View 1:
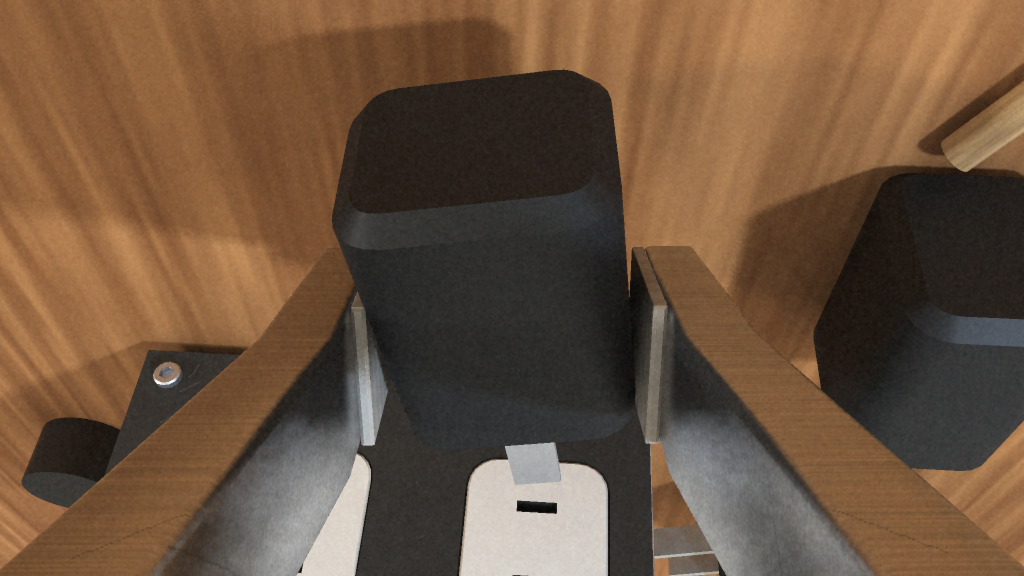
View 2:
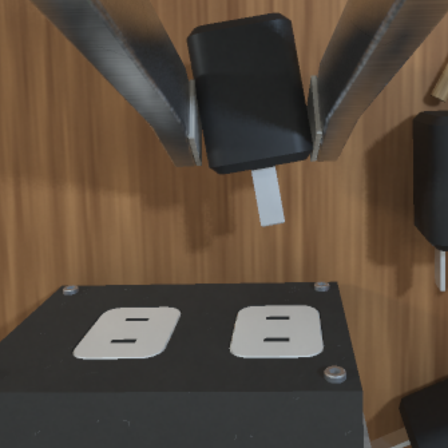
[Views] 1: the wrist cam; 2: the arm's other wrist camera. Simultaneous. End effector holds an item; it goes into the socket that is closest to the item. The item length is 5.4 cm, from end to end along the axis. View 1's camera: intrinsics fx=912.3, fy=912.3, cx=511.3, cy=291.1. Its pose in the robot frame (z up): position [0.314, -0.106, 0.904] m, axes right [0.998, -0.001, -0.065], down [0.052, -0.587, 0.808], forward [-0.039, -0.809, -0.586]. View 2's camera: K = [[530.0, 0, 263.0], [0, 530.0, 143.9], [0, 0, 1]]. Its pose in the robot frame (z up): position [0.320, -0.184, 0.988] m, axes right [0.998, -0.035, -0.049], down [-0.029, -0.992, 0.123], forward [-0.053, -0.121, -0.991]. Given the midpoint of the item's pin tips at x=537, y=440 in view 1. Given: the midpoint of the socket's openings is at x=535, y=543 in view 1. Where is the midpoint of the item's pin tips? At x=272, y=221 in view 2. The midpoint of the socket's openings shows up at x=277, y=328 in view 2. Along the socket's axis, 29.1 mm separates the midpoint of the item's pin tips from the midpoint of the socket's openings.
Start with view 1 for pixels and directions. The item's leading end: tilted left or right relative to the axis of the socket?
Right
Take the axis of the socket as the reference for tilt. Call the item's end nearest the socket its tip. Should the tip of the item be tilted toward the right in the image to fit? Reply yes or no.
no
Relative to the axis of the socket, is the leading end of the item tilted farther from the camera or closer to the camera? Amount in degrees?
6 deg closer
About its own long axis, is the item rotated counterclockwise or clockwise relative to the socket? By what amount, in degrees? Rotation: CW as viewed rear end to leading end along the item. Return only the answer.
4 deg counterclockwise
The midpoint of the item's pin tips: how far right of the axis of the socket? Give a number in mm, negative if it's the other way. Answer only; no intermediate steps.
-0.4
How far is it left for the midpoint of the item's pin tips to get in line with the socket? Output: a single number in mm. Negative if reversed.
-0.4
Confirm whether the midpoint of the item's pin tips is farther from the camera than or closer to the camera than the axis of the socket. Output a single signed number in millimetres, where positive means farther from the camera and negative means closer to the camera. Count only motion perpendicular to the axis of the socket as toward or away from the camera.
4.1
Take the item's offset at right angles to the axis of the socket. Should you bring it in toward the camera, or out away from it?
In toward the camera
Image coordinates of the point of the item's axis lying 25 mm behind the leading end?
x=513, y=326
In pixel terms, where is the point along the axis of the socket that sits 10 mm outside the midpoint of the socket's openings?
x=536, y=520
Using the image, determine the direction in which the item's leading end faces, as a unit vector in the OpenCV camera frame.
[0.14, 0.67, 0.73]
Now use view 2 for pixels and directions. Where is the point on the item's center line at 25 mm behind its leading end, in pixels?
x=256, y=131
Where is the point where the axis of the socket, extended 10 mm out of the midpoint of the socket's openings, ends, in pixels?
x=276, y=293
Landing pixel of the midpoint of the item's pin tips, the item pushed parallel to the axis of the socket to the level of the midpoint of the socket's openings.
x=275, y=321
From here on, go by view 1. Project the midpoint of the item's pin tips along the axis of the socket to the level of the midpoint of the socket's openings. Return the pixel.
x=533, y=519
